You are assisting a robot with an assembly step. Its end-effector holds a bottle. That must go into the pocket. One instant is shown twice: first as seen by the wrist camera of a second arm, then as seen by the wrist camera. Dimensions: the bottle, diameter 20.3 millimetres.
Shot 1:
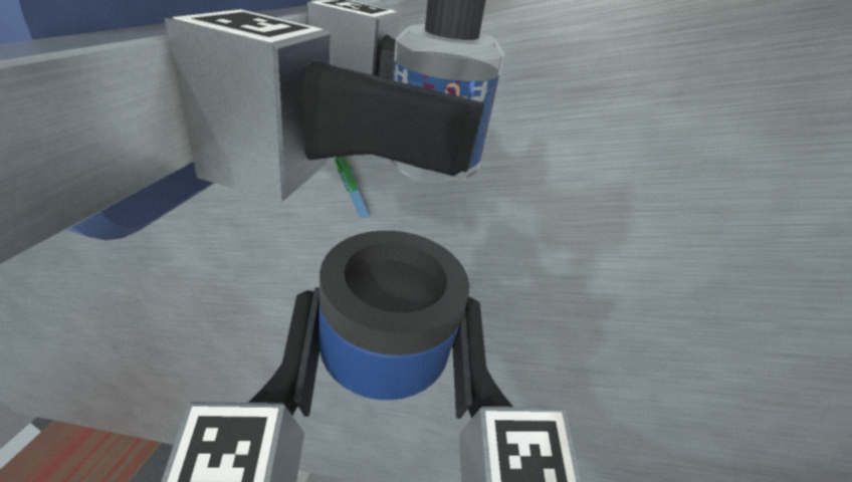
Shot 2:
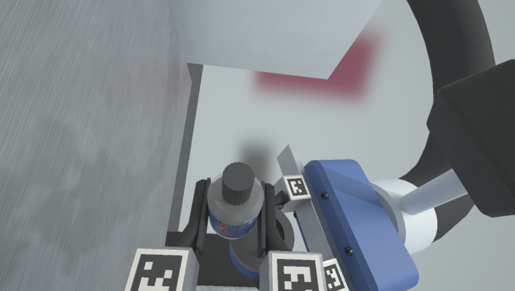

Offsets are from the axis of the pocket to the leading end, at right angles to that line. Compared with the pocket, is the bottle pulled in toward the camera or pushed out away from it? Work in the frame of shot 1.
Pushed out

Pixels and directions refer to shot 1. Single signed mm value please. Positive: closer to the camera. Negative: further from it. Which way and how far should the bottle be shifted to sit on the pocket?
15.4

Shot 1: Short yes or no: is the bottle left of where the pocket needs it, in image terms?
No

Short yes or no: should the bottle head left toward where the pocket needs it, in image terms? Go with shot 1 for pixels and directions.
Yes

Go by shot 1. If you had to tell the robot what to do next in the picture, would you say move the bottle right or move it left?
I'd say move it left.

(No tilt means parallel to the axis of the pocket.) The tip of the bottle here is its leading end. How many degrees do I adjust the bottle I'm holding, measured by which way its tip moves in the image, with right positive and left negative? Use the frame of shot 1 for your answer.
-3°

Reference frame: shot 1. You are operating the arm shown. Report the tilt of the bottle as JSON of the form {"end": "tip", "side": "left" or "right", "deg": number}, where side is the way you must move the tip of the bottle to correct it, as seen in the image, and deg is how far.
{"end": "tip", "side": "left", "deg": 3}

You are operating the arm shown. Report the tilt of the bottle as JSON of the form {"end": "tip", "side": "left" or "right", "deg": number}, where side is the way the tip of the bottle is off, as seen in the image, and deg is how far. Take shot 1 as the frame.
{"end": "tip", "side": "right", "deg": 3}
